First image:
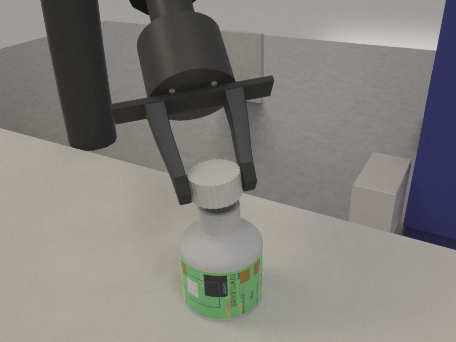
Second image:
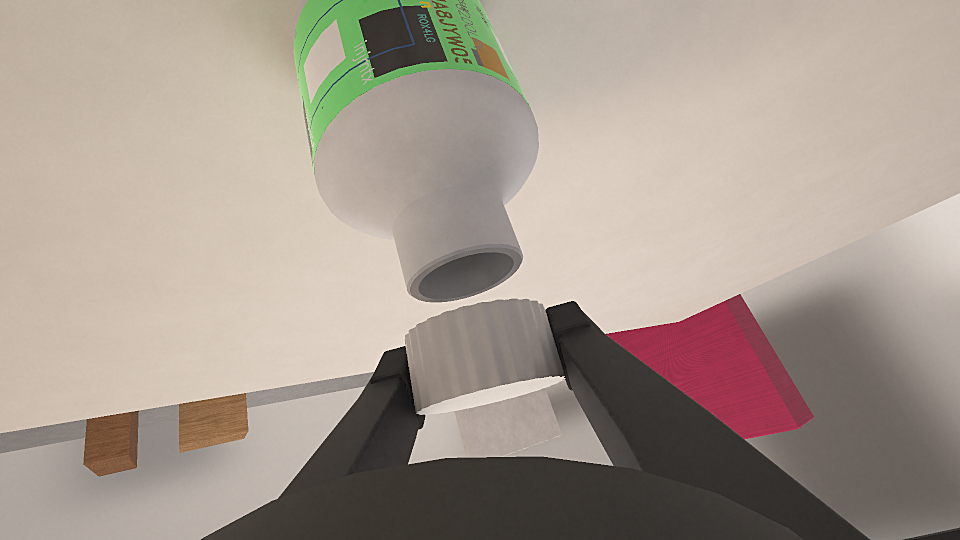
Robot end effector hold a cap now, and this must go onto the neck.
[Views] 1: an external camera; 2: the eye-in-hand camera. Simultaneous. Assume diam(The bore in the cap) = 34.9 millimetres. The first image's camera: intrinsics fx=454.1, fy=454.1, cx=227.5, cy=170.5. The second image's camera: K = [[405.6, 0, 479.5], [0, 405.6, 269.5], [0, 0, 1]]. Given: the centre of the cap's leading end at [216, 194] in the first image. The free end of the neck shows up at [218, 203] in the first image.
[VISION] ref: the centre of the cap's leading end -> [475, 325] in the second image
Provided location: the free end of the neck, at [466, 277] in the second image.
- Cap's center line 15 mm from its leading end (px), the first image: [214, 177]
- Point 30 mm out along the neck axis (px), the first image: [217, 170]
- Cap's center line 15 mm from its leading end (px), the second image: [487, 378]
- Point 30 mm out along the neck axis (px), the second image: [499, 380]
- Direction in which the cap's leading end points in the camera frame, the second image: [-0.22, -0.90, 0.38]
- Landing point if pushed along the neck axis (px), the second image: [463, 286]
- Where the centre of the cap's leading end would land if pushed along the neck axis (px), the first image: [217, 207]

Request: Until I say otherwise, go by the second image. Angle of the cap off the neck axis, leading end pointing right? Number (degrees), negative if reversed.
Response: 4

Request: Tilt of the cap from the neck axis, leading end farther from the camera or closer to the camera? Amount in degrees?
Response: 0 degrees

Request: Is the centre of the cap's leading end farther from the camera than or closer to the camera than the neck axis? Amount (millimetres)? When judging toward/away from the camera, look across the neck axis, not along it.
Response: Farther, 5.7 mm

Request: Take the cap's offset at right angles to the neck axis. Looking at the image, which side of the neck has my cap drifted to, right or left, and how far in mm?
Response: Left, 1.8 mm

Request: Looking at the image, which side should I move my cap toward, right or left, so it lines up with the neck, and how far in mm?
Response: Right, 1.8 mm
